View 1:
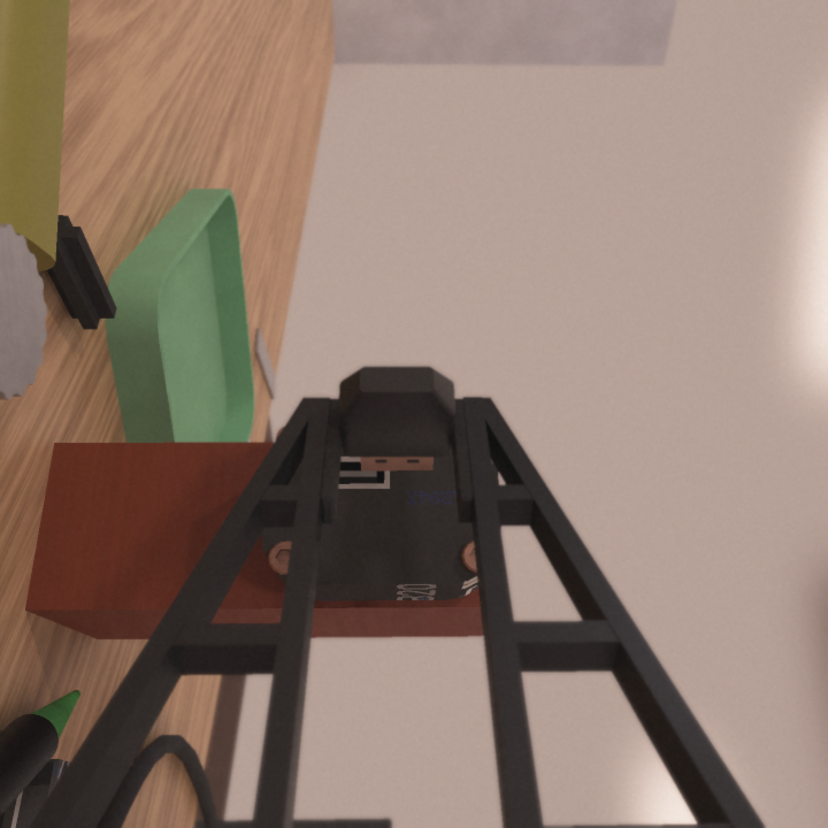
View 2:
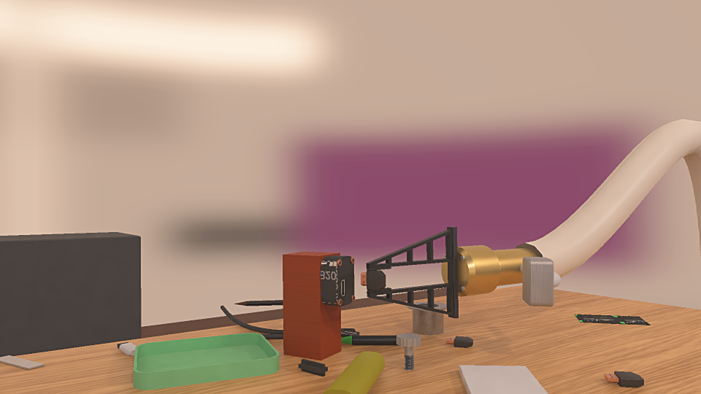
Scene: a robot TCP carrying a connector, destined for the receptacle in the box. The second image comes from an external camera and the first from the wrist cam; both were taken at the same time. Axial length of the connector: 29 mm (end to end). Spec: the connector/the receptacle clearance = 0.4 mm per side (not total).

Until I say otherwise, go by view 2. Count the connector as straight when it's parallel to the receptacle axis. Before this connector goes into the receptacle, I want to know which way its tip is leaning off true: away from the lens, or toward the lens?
Away from the lens
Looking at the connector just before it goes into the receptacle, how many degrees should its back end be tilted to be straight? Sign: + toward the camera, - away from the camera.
-8.2°
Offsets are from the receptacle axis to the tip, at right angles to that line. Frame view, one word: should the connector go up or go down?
down
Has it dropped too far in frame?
No
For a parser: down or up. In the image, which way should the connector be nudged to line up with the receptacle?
down
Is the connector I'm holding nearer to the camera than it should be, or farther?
It's farther than it should be.
